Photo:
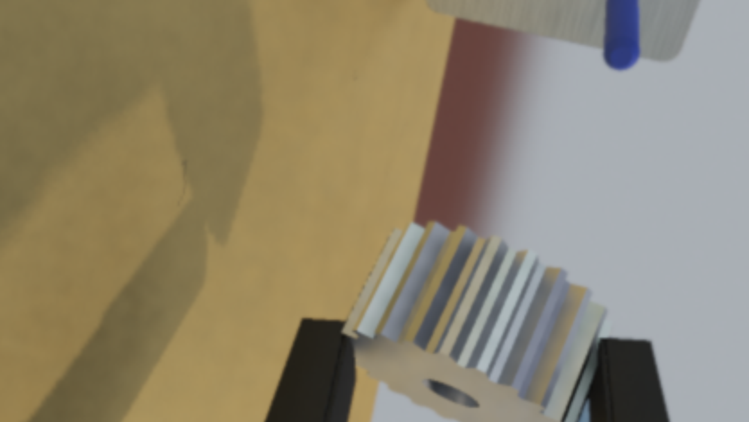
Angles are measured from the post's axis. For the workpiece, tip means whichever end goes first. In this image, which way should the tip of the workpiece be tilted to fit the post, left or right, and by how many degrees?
Left, 16 degrees
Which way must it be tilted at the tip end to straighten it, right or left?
left
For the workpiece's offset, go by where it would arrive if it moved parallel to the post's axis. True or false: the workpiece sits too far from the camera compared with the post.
False
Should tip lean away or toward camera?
away
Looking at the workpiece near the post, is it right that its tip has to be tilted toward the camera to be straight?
No
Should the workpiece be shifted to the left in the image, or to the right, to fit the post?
It should be shifted to the right.
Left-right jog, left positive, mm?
-19 mm
